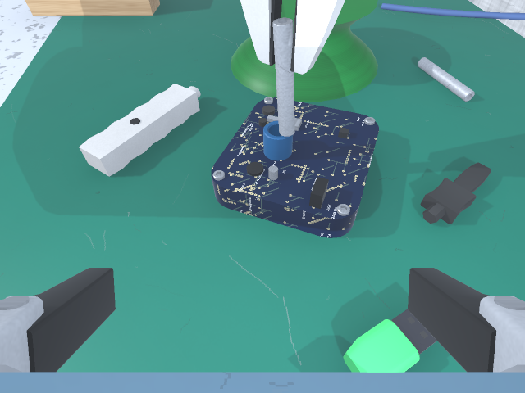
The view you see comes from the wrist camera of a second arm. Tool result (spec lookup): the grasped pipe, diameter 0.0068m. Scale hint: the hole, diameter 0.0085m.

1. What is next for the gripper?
Tilt the grasped pipe's back end 4° to the right, pivoting on its bottom. Shift the grasped pipe 3.8 mm to the left and 2.0 mm further from the camera. Then slide it straight in.

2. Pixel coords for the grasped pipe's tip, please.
(287, 131)

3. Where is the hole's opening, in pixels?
(278, 129)

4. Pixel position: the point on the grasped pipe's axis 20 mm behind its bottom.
(285, 89)

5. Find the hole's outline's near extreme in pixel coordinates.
(277, 135)

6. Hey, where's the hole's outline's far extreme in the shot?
(278, 123)

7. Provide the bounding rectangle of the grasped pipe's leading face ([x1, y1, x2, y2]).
[279, 127, 294, 136]

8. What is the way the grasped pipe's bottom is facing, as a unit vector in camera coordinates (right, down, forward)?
[0.09, 0.69, 0.72]

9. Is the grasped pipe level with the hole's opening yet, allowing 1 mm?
Yes

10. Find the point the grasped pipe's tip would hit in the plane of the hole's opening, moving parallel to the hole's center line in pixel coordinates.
(287, 132)
